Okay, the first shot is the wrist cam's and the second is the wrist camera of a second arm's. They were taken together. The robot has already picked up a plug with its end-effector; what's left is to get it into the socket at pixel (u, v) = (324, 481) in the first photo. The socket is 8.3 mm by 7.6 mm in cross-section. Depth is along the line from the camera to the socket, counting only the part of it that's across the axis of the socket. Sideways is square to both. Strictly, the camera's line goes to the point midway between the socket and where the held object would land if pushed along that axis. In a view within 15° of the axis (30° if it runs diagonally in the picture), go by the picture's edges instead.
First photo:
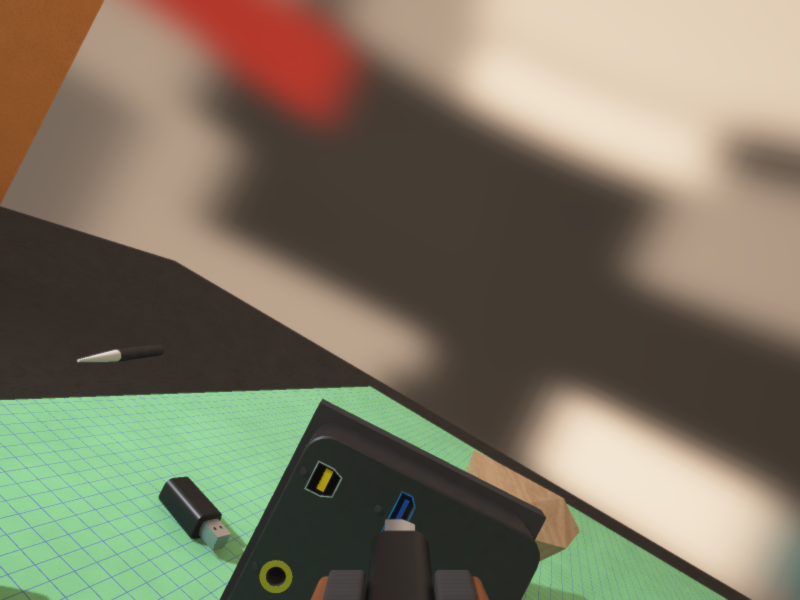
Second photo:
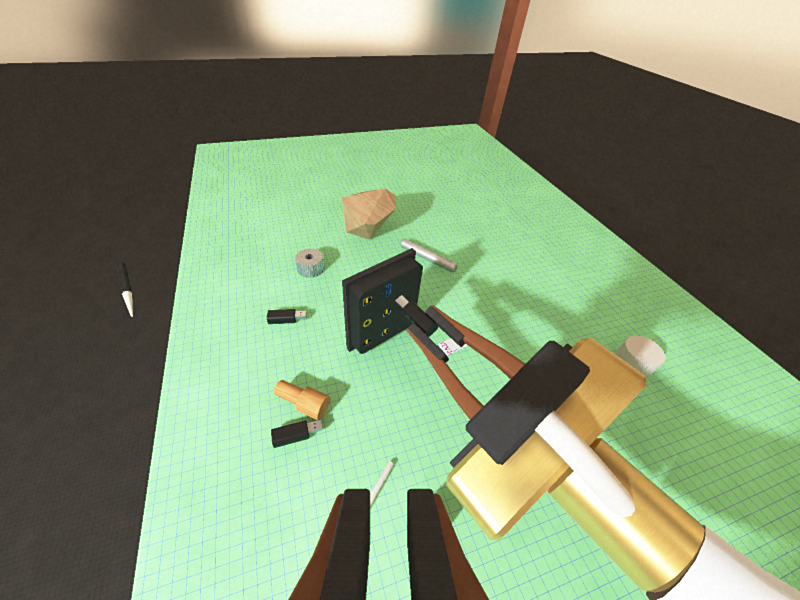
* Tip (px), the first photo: (400, 535)
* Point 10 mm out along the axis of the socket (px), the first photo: (318, 495)
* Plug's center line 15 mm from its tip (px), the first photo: (400, 568)
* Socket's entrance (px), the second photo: (367, 301)
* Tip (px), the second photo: (399, 299)
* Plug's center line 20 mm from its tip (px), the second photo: (414, 313)
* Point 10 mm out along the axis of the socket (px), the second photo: (374, 307)
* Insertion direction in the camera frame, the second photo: [-0.61, -0.59, 0.53]
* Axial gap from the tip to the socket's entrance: 17.4 mm
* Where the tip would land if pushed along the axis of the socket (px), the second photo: (387, 287)
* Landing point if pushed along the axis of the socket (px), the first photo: (400, 505)
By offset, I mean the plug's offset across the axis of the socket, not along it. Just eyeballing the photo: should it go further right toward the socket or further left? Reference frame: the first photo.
It should go further left.
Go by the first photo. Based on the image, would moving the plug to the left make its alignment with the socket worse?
No
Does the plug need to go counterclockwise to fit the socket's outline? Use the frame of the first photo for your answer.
No
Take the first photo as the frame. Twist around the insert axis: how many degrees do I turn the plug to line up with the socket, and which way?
27°, clockwise
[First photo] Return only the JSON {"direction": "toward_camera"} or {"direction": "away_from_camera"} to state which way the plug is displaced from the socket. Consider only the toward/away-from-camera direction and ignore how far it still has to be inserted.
{"direction": "away_from_camera"}
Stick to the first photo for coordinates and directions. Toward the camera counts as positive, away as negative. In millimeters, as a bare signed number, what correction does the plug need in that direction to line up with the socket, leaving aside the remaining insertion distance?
2.6
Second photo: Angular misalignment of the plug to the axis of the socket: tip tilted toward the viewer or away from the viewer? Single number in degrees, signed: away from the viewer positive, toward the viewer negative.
0
